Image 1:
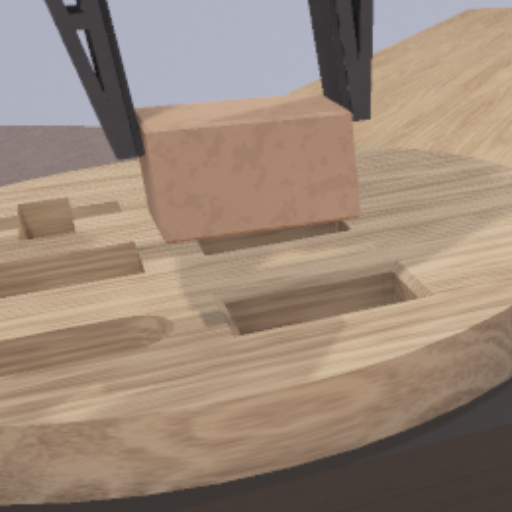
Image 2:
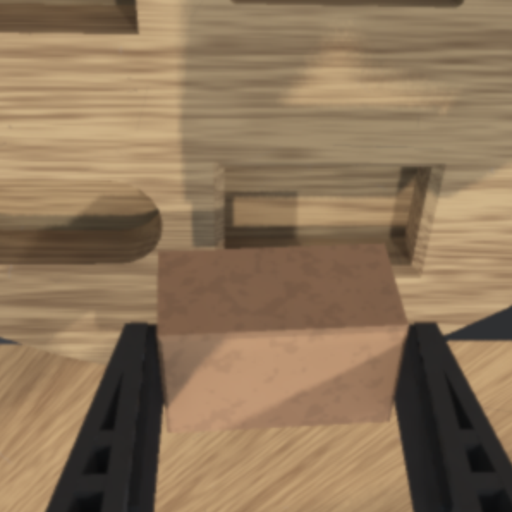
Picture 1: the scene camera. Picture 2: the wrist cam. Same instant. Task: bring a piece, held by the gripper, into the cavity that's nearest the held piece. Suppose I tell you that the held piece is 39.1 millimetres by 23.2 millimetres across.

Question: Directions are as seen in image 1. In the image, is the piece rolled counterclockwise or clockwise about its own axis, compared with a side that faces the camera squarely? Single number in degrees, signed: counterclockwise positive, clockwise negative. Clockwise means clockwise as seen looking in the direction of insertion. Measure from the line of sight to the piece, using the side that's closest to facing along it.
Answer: 10
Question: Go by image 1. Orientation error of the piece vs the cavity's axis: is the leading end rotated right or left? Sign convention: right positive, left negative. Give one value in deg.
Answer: -2
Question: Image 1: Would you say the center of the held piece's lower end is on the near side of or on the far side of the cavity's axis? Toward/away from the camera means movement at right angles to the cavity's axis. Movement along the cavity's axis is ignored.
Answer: near side
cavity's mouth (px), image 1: [322, 294]
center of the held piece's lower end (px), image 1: [254, 216]
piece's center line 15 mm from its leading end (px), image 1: [244, 145]
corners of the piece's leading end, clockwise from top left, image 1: [153, 215], [328, 193], [356, 218], [168, 243]
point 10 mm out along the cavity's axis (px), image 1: [315, 252]
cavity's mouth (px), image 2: [324, 224]
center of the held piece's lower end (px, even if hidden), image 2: [270, 296]
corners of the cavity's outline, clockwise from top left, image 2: [223, 171], [433, 172], [413, 271], [224, 271]
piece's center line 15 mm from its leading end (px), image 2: [278, 353]
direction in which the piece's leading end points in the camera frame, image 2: [-0.08, -0.72, 0.68]
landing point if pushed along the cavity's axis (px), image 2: [265, 229]
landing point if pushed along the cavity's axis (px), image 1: [270, 307]
